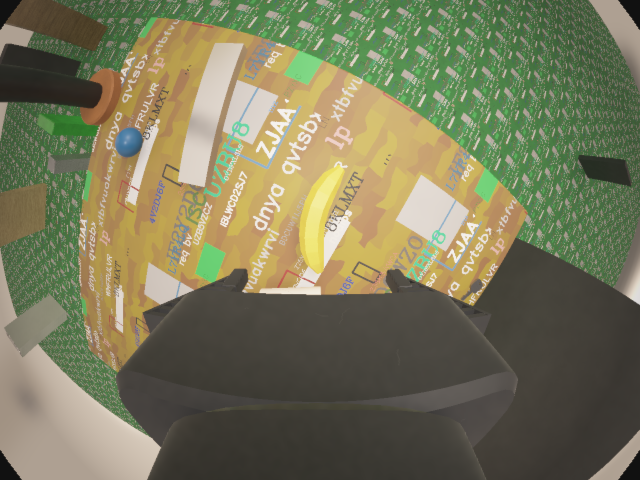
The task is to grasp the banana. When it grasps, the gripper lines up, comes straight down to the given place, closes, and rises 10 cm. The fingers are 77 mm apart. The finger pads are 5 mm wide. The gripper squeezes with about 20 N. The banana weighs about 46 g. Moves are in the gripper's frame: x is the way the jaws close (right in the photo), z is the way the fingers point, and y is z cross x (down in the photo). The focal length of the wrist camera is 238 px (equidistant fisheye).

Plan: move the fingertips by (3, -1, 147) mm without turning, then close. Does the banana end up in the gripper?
Yes

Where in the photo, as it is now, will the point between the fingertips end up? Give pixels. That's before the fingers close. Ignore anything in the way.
(320, 219)

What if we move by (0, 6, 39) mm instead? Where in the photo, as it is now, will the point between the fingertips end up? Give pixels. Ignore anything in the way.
(316, 260)

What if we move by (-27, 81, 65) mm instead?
(288, 323)

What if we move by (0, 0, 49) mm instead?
(316, 247)

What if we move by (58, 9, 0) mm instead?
(414, 288)

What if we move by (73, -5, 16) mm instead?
(429, 256)

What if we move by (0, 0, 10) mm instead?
(317, 269)

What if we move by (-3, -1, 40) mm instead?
(313, 250)

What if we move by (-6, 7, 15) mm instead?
(307, 276)
